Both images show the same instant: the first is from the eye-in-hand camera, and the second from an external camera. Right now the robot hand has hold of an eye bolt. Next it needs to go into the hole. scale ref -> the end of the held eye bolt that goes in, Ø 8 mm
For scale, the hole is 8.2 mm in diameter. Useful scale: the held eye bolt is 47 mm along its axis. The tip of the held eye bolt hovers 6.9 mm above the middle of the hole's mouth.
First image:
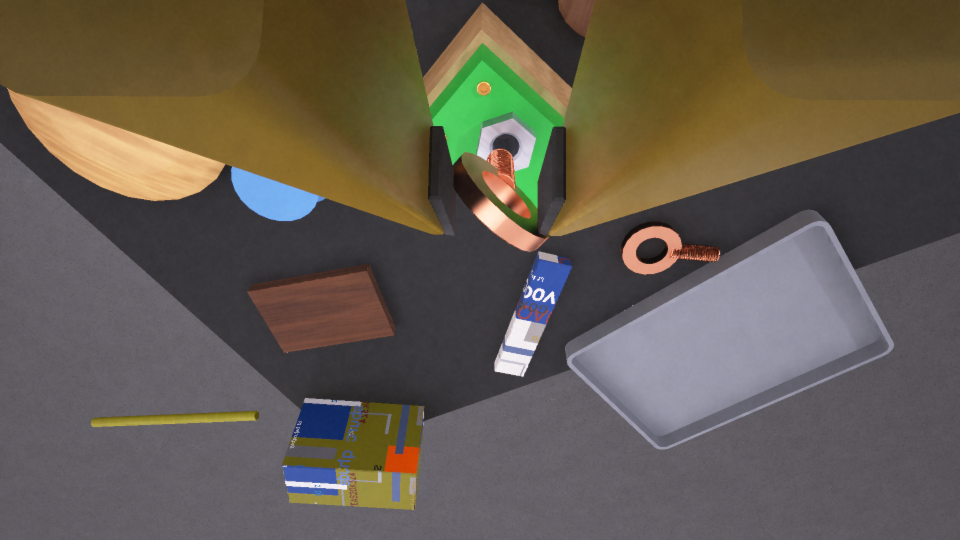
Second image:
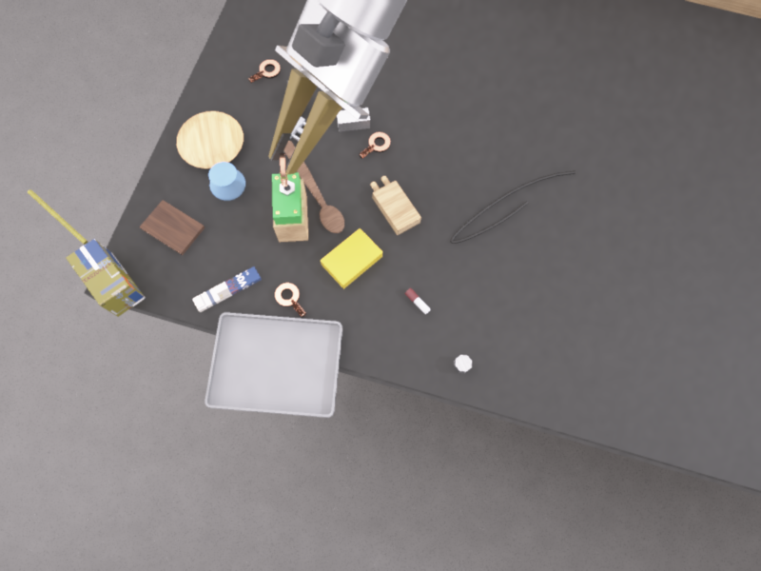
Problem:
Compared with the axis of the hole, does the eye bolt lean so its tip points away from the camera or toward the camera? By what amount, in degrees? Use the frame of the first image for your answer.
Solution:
away, 8 degrees

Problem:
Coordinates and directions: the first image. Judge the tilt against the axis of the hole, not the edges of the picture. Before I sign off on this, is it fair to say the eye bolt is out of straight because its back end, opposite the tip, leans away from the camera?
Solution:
No

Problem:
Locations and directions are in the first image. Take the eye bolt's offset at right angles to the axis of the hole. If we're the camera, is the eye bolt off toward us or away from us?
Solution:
away from us

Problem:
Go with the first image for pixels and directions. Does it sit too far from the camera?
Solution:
Yes.
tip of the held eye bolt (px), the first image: [500, 161]
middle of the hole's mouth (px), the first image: [505, 148]
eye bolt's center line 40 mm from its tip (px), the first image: [500, 212]
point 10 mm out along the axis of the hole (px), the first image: [506, 162]
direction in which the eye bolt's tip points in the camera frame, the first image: [0.03, -0.47, 0.88]
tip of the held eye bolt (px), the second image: [284, 183]
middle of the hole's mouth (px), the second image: [287, 187]
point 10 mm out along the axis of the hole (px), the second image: [286, 183]
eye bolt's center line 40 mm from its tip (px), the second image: [282, 162]
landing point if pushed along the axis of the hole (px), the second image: [285, 186]
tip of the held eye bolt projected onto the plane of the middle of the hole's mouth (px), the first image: [499, 151]
